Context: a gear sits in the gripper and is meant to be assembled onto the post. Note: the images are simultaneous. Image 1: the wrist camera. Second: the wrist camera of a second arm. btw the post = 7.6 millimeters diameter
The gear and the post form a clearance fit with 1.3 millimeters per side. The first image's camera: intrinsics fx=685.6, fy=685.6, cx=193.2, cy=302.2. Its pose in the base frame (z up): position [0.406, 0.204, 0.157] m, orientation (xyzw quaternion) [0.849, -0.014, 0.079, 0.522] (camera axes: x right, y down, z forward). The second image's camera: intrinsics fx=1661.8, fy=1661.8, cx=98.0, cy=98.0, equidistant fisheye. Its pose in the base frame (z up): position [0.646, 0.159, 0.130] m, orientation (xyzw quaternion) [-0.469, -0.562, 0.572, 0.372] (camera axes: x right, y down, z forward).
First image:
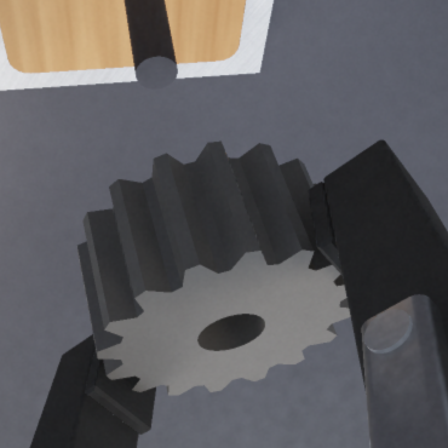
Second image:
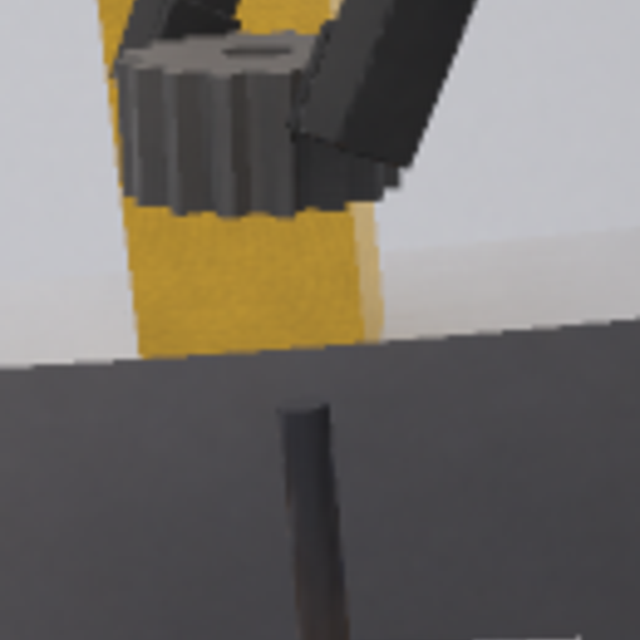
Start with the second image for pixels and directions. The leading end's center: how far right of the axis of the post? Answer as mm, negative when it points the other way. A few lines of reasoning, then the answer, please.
Leading end at (262, 184), post at (302, 404)
Gap along the axis ≈ 32.7 mm
Pushed straight on, it lands at (286, 410)
Its miss has a component of 17.2 px left
Scale that way ≈ 6.98 px/mm
Offset = 17.2 / 6.98 = 2.5 mm
So: -2.5

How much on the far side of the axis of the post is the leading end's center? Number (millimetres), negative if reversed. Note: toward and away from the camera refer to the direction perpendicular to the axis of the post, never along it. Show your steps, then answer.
The second image: leading end at (262, 184), post at (302, 404)
The first image: leading end at (200, 232), post at (156, 73)
Let g be the gap along the axis, d the offset away from the second image's camera, and s the offset to the right in the second image
s ≈ -2.5 mm
In the second image it looks 30.9 mm out along the axis: 0.96 g + 0.26 d = 30.9
In the first image it looks 2.6 mm across the axis (right is positive): -1.0 d - 0.06 s = 2.6
Solving: g = 32.9 mm, d = -2.4 mm
So: -2.4

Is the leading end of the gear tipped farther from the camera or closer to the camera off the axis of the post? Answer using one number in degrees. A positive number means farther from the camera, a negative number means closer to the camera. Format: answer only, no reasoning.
6
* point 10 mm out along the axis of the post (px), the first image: (164, 116)
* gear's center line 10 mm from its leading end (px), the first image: (216, 283)
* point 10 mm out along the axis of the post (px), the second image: (296, 337)
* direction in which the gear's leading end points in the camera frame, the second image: [0.05, 0.98, 0.18]
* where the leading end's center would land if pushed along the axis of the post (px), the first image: (172, 80)

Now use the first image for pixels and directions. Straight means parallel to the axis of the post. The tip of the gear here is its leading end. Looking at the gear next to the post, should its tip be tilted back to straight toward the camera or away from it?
Its tip should be tilted back toward the camera.

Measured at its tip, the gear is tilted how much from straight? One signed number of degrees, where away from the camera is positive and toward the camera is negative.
+5°
